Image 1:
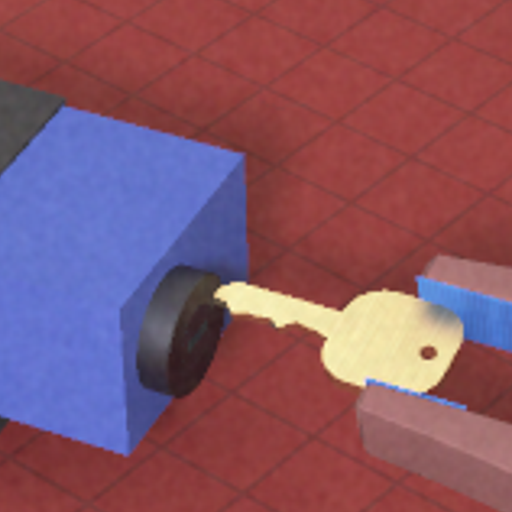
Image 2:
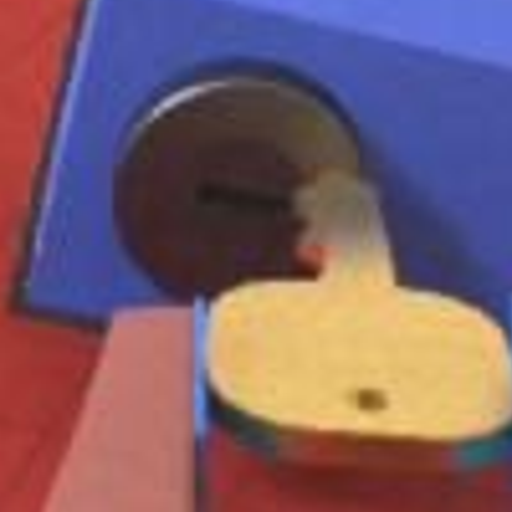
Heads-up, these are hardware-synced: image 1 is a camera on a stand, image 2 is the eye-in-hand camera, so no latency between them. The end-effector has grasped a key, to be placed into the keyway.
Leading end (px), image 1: (216, 295)
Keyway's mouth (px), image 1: (197, 336)
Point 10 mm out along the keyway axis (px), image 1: (239, 348)
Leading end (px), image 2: (330, 182)
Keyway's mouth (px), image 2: (240, 202)
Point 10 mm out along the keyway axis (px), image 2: (242, 241)
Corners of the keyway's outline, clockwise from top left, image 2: (202, 181), (285, 200), (279, 222), (196, 203)
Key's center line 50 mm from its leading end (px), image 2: (365, 418)
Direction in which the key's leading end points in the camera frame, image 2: [0.01, -0.34, 0.94]
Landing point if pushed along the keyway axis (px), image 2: (330, 180)
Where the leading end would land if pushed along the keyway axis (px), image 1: (214, 295)
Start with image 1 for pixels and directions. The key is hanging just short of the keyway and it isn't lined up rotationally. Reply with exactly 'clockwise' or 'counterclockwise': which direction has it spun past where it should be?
counterclockwise
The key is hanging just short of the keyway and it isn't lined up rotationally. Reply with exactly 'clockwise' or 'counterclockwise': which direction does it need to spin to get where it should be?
clockwise
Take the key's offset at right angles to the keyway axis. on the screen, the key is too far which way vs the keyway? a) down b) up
b
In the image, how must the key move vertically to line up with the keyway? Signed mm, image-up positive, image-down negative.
-9.5 mm
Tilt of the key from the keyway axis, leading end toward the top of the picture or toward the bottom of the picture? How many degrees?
0°
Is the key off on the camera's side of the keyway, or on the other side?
the other side
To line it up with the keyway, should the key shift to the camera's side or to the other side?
the camera's side
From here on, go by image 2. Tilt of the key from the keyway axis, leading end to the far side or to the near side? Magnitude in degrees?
0°
